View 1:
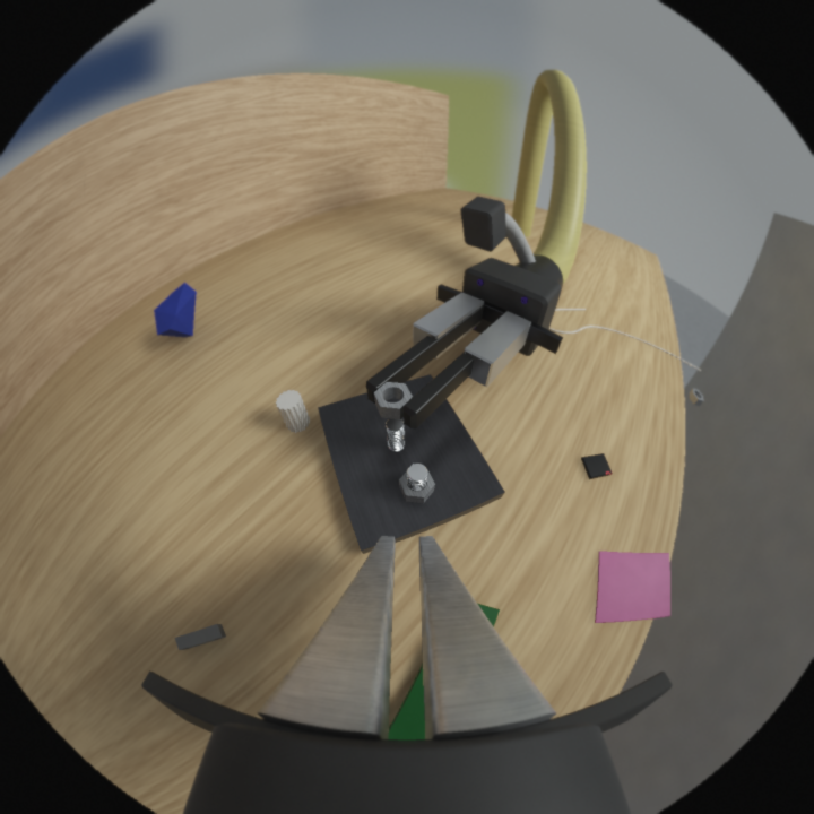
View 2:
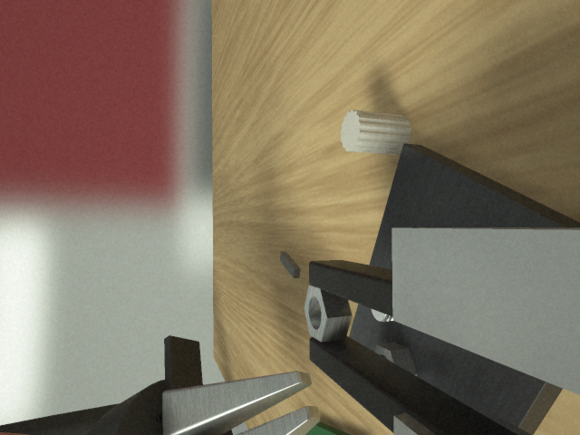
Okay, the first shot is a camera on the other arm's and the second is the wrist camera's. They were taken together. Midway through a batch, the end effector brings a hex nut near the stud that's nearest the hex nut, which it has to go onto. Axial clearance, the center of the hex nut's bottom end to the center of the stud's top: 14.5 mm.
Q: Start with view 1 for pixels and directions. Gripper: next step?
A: It's lined up and straight, so guide it straight on.
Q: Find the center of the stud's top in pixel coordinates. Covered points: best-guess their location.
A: (394, 424)
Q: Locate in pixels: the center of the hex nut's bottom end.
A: (393, 406)
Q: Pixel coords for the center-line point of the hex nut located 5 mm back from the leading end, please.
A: (393, 399)
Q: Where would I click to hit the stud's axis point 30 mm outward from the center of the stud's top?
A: (392, 384)
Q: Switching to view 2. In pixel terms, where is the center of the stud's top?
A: (377, 307)
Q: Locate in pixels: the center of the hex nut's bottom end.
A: (338, 310)
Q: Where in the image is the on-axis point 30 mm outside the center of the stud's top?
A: (293, 314)
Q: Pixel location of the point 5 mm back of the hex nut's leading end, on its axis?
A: (324, 311)
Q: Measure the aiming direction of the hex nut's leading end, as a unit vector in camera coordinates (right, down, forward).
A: [0.94, 0.00, 0.33]
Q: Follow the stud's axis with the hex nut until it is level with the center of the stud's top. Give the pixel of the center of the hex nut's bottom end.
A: (377, 307)
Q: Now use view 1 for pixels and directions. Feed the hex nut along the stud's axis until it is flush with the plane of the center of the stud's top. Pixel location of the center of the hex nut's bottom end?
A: (394, 424)
